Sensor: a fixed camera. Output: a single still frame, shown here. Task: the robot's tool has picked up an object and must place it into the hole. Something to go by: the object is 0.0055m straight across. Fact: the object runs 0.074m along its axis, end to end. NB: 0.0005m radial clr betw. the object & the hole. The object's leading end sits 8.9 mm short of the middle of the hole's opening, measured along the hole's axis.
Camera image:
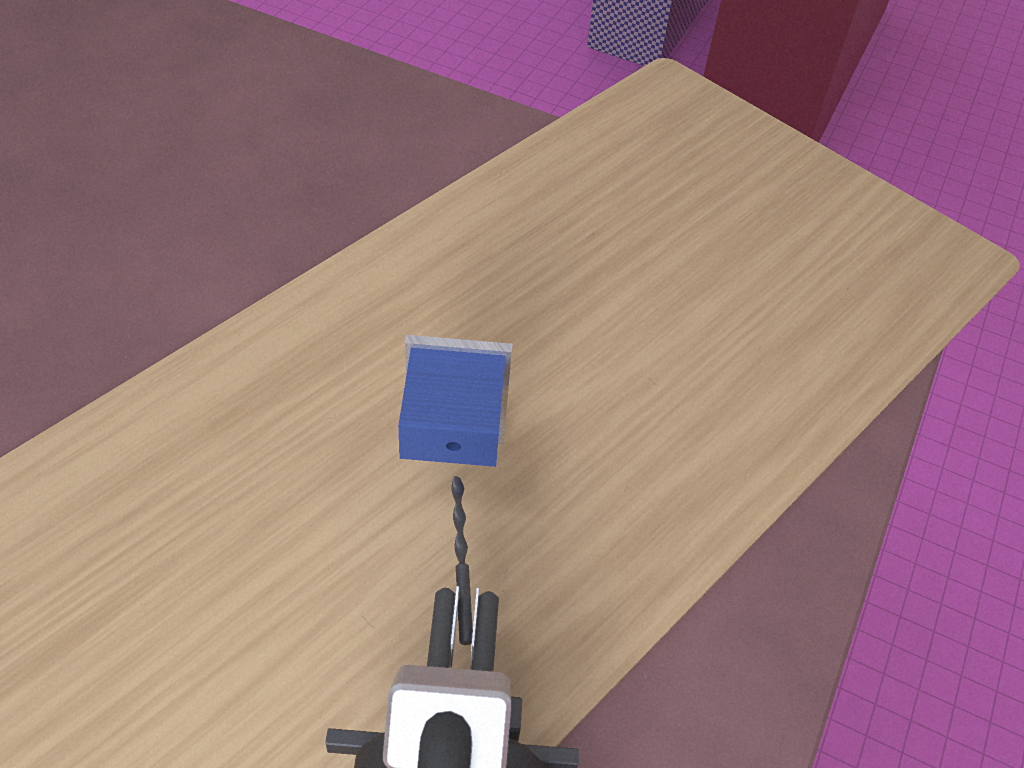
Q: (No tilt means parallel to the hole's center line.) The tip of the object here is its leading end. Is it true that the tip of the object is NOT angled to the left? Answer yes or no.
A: no
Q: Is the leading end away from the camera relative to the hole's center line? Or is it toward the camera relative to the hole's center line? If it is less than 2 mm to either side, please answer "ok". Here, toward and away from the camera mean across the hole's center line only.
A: Away
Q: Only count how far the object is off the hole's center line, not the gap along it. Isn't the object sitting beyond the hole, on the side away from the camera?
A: Yes
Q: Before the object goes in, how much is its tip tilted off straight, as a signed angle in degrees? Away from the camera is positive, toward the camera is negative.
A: -3.8°
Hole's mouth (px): [453, 446]
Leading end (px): [457, 478]
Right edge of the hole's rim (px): [461, 447]
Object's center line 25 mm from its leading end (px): [460, 531]
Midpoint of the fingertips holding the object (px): [467, 599]
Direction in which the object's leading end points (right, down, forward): [-0.08, -0.82, 0.57]
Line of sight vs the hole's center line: 54.5°
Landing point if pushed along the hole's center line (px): [459, 461]
